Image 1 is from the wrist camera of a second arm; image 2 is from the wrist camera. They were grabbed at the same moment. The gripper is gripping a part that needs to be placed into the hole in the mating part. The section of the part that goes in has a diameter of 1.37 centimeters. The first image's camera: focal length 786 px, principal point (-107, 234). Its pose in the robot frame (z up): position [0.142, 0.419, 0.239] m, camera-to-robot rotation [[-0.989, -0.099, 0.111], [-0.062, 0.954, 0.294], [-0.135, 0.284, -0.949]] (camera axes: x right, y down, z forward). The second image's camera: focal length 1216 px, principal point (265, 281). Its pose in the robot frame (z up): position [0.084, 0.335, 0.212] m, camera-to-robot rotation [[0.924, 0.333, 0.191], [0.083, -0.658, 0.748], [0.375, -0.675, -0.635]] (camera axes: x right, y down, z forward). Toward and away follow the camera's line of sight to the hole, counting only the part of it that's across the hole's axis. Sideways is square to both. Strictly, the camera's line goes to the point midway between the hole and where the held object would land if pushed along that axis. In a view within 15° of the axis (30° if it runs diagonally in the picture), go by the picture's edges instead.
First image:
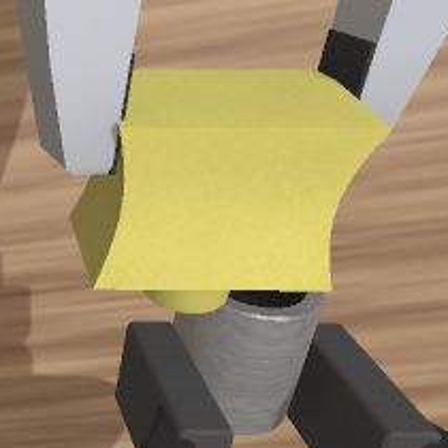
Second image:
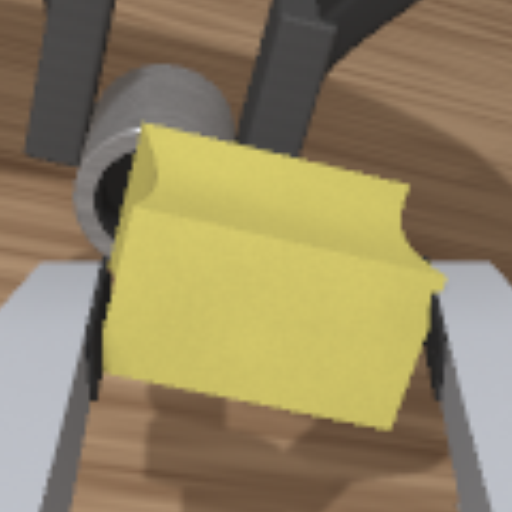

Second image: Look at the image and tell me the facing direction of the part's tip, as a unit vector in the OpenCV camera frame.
[-0.05, -0.45, 0.89]
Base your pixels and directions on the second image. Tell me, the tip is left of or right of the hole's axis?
right
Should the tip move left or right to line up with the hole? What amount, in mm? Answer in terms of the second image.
left, 13.3 mm
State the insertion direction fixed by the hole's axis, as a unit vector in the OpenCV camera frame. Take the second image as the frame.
[-0.02, -0.50, 0.87]
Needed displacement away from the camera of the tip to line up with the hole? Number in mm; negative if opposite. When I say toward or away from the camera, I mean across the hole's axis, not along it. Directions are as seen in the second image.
1.0
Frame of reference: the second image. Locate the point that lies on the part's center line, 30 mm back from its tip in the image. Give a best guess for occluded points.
(267, 312)
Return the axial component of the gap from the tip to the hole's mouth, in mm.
0.5 mm
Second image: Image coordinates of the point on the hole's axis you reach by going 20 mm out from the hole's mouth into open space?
(144, 278)
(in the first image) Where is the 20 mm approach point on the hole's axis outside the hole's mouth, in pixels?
(285, 169)
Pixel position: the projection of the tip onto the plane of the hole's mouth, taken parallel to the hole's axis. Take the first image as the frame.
(181, 290)
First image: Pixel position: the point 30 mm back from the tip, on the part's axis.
(224, 114)
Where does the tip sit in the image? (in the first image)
(182, 288)
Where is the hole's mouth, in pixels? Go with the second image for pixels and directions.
(154, 203)
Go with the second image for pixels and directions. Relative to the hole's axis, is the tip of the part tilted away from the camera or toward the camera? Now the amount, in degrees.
away, 3 degrees
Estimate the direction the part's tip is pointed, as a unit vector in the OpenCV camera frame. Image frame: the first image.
[0.01, 0.84, 0.54]
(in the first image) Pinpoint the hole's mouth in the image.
(253, 280)
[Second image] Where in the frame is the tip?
(255, 204)
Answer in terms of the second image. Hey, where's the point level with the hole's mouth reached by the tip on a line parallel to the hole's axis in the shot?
(255, 202)
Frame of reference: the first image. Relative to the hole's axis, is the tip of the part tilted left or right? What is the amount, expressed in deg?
left, 1 degree
